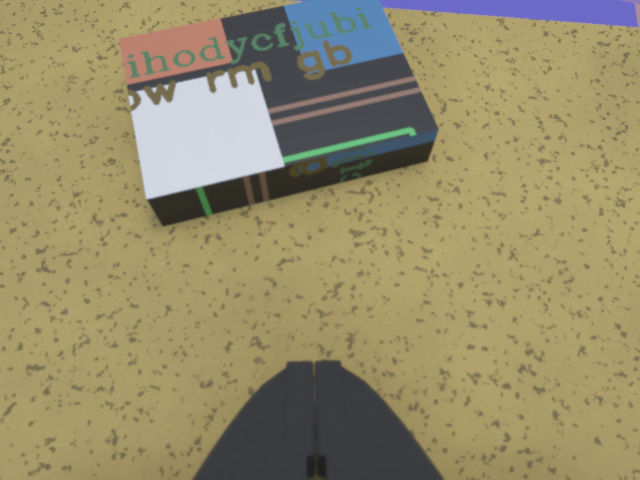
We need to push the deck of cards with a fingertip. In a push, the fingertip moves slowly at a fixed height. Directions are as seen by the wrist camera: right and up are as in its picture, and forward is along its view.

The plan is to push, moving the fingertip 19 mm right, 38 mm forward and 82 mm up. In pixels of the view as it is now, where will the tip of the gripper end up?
[376, 80]

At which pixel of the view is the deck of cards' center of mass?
[273, 100]

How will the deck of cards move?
It slides, and turns counterclockwise by about 35° (seen from above).
